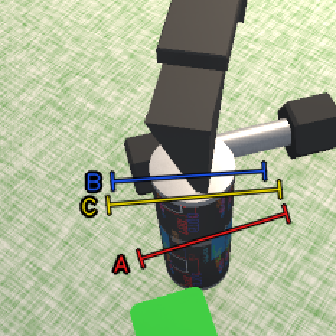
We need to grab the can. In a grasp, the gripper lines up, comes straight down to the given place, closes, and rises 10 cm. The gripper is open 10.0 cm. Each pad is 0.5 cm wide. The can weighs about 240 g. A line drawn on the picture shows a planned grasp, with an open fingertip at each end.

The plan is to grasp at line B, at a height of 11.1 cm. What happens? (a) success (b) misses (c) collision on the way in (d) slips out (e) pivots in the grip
a
